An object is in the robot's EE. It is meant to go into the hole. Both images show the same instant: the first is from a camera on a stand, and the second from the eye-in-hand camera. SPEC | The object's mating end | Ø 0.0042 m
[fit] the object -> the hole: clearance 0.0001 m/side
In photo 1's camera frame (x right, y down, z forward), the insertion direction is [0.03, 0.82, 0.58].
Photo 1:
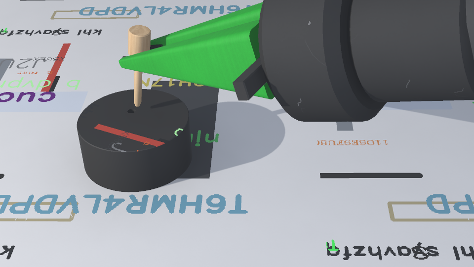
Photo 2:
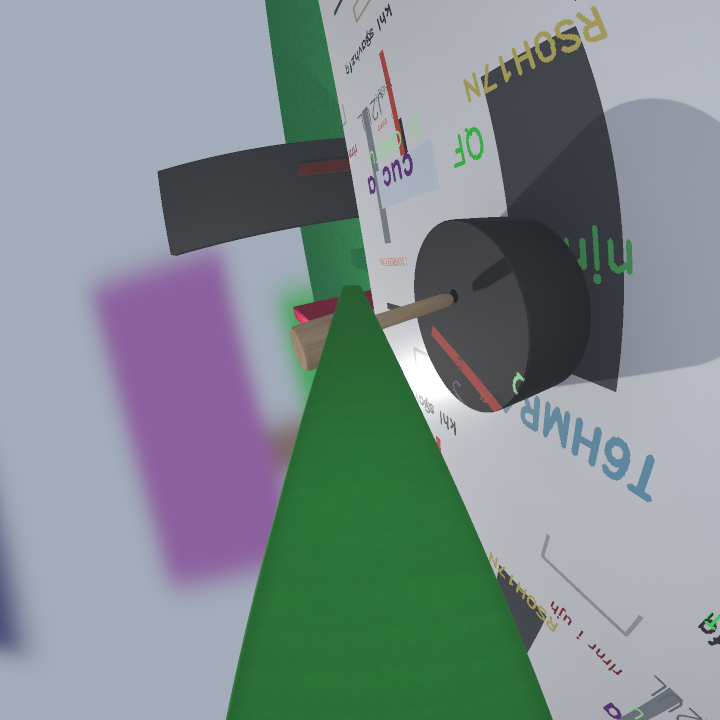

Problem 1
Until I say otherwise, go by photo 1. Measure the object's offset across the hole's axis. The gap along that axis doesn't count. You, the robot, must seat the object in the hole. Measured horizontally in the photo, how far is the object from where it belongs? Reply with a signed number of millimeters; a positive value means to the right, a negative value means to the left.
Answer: +3.7 mm
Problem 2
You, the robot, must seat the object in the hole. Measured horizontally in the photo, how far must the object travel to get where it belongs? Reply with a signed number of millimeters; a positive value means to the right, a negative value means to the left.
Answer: -3.7 mm
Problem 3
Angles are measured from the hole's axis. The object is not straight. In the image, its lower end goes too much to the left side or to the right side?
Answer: left
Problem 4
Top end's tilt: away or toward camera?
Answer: toward
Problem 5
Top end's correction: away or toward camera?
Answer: away
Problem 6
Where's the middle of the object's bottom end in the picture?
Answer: (137, 105)
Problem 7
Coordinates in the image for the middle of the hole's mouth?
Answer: (131, 111)
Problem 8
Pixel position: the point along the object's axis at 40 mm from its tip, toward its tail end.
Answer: (139, 43)
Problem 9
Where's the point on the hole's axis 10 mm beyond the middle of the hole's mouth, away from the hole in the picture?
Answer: (129, 95)
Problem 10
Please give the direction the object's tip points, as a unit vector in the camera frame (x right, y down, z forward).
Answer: [-0.11, 0.78, 0.62]
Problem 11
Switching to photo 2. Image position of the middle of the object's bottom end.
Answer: (450, 298)
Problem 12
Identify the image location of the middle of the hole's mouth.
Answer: (454, 296)
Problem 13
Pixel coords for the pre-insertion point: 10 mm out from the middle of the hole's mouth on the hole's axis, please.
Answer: (426, 301)
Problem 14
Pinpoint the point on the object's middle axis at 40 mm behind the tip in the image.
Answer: (328, 339)
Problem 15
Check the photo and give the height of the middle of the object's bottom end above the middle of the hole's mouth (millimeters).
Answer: 3.8 mm
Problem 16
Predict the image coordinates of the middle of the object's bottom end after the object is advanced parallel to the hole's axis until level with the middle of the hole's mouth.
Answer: (460, 296)
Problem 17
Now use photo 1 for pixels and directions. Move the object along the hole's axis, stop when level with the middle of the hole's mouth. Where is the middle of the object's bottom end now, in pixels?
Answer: (138, 110)
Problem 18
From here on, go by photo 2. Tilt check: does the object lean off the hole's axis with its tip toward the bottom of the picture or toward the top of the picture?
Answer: up
